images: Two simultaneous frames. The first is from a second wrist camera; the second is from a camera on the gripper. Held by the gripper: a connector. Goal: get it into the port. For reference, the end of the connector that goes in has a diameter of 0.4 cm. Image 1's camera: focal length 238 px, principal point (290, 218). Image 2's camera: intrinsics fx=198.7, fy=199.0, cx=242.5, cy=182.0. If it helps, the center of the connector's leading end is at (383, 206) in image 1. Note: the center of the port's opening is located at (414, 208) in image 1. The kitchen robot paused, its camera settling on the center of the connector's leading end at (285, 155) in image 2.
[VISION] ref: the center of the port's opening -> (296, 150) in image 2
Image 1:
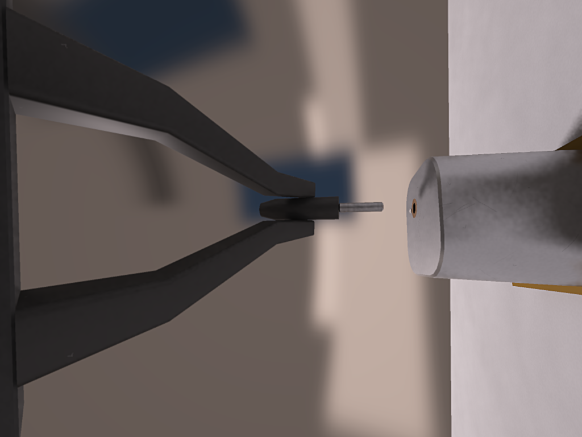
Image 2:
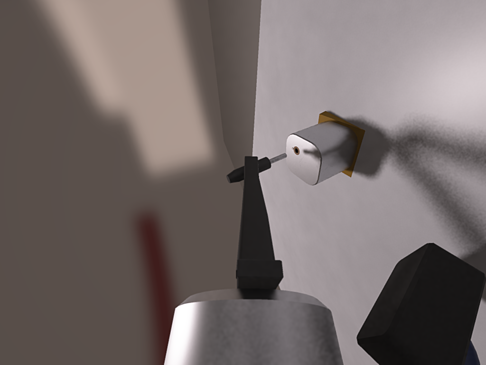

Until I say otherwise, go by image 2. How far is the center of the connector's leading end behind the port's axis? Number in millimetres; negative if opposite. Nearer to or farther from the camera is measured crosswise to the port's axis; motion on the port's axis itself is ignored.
-0.8

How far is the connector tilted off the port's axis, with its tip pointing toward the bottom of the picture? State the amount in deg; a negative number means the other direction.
-0.5
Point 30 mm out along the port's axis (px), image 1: (338, 208)
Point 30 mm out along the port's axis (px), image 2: (267, 162)
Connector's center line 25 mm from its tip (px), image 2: (260, 165)
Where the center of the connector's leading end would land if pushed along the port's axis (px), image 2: (297, 150)
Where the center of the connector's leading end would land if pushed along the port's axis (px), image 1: (414, 206)
